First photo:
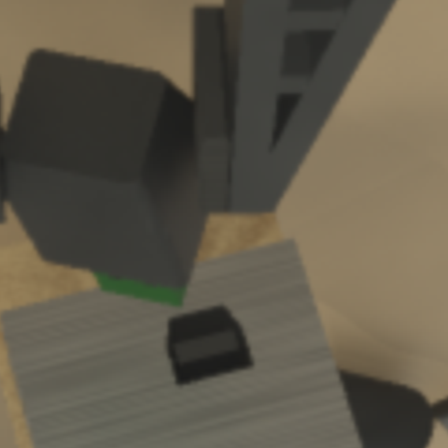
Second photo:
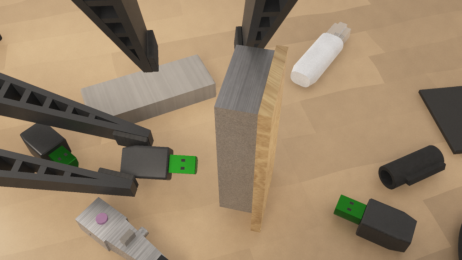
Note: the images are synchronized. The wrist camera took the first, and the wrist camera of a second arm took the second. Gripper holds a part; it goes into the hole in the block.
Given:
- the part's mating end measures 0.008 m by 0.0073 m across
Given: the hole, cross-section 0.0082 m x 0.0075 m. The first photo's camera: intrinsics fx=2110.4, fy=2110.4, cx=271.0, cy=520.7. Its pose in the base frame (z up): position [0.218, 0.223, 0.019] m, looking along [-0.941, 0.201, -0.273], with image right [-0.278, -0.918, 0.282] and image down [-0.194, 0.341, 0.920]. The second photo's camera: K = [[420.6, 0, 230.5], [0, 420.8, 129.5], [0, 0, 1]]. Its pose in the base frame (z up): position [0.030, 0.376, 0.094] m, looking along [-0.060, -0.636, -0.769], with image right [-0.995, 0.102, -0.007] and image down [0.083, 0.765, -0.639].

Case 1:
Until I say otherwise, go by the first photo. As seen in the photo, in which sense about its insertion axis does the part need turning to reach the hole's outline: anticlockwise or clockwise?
anticlockwise
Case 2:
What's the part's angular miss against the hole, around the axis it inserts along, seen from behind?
31 degrees clockwise
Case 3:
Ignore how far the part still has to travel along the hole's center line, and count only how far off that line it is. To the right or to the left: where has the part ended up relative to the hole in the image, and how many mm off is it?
To the left, 5.3 mm
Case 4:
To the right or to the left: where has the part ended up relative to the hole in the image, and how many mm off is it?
To the left, 5.3 mm
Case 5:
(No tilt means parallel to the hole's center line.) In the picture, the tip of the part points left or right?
right
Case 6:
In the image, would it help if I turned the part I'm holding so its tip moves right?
No
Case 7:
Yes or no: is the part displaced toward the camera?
No
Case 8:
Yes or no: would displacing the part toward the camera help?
Yes
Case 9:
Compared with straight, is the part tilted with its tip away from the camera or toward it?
It's tilted with its tip away from the camera.
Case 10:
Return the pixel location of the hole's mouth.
(206, 343)
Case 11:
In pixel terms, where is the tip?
(152, 265)
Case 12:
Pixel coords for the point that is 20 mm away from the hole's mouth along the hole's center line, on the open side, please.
(208, 262)
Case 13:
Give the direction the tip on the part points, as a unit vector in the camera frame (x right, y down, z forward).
[0.12, 0.25, 0.96]
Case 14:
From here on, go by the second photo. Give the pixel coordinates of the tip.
(196, 165)
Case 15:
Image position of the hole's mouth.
(229, 158)
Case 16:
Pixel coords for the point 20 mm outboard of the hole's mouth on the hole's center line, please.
(187, 150)
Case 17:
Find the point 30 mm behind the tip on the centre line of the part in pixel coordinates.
(131, 161)
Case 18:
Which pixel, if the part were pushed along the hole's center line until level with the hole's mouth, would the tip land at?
(227, 171)
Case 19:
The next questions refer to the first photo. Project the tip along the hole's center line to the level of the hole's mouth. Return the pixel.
(153, 322)
